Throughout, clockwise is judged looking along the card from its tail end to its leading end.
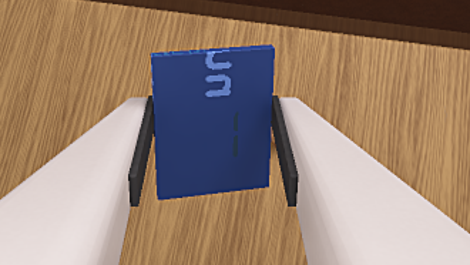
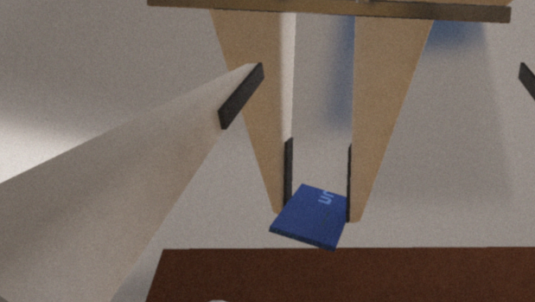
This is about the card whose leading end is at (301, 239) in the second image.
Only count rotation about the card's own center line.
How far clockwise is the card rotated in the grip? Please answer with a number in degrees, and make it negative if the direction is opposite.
-12
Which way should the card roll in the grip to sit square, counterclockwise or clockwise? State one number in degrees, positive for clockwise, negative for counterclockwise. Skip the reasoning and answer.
12
